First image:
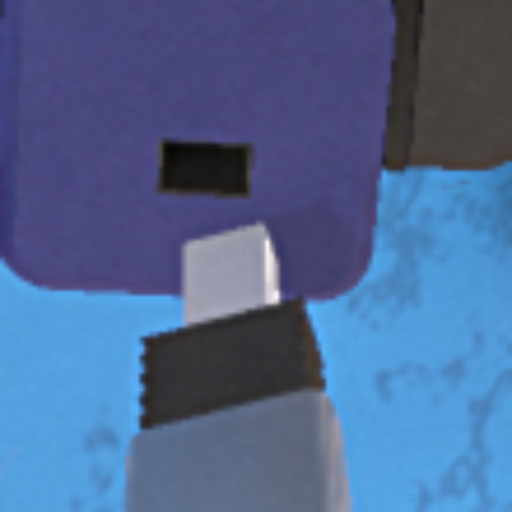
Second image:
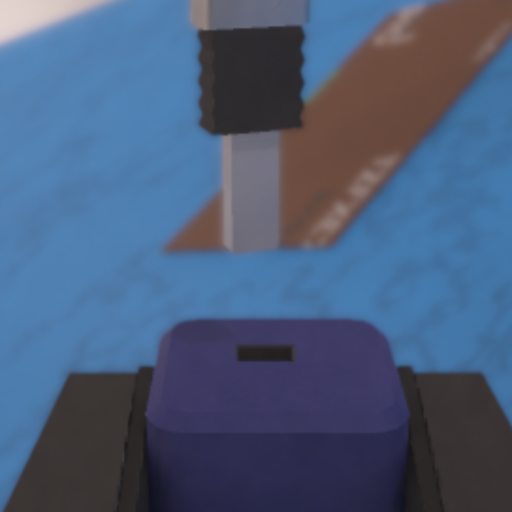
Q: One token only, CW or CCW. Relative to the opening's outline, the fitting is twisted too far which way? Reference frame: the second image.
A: CCW
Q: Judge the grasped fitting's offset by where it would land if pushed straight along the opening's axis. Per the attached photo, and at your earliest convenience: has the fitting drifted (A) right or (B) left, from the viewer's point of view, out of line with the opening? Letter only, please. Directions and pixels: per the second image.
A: B
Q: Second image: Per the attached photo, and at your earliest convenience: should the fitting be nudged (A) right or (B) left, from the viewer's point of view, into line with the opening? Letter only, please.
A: A
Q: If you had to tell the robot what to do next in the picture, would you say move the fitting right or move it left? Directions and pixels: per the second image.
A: I'd say move it right.
